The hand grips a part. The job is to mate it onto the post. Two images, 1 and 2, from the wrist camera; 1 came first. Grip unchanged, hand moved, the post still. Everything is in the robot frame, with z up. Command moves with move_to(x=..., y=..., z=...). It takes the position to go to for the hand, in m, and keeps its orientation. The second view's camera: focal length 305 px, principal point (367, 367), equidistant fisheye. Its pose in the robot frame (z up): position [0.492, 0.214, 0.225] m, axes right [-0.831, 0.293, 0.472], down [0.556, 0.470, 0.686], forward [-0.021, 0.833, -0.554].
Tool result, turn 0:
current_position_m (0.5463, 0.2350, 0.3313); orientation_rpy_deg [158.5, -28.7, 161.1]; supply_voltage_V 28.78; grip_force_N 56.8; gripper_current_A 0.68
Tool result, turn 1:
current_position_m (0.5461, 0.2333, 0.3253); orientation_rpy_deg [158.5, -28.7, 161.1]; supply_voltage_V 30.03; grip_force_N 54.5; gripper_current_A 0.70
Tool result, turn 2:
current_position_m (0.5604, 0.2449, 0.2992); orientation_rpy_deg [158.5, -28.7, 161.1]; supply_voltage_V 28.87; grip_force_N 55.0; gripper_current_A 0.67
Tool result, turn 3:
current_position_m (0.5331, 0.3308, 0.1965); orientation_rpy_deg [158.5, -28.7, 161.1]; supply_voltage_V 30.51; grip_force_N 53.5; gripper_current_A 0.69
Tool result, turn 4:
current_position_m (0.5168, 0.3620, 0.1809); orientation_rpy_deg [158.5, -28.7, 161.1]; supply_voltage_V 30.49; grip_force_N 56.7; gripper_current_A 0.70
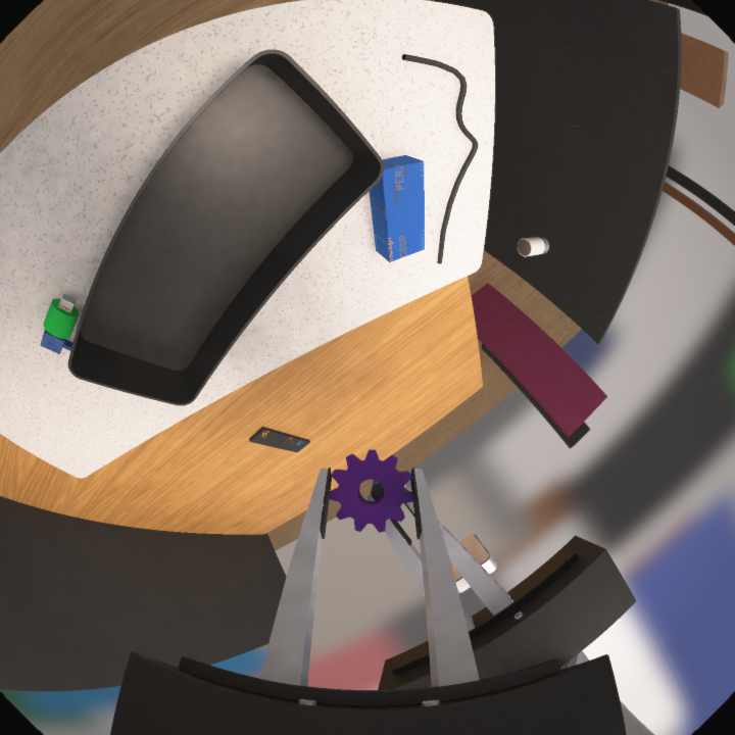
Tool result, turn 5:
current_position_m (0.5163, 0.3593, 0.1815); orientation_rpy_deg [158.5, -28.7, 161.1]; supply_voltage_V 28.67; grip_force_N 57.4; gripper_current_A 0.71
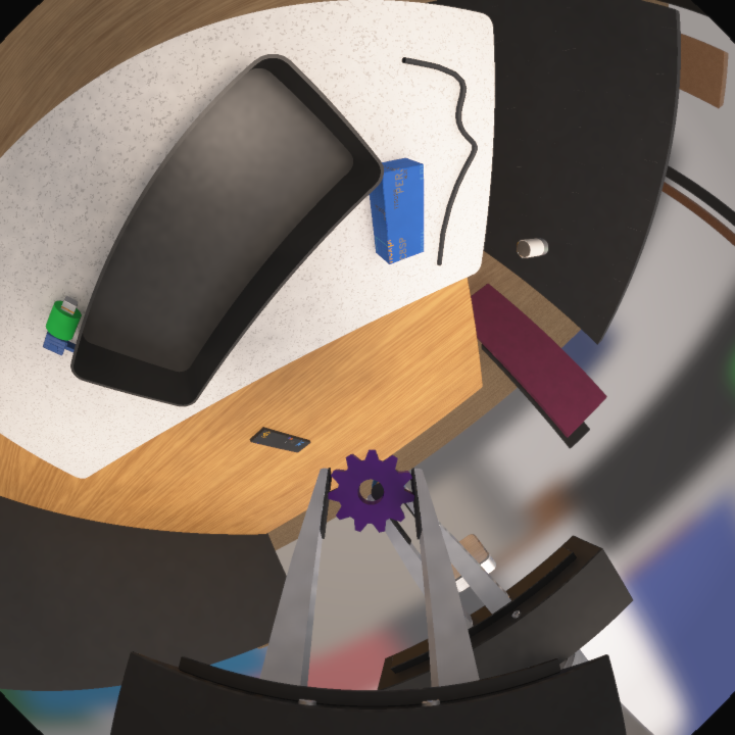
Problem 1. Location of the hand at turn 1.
(0.5461, 0.2333, 0.3253)
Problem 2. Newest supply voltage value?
28.67 V
